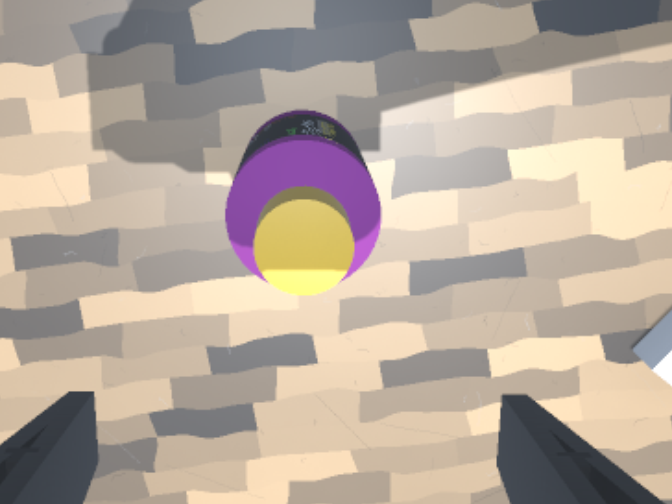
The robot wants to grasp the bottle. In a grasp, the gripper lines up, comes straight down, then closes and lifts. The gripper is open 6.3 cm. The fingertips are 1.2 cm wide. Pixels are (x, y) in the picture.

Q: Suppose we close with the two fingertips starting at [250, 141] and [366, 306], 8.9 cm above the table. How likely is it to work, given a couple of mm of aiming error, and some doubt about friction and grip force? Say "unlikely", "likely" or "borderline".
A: likely
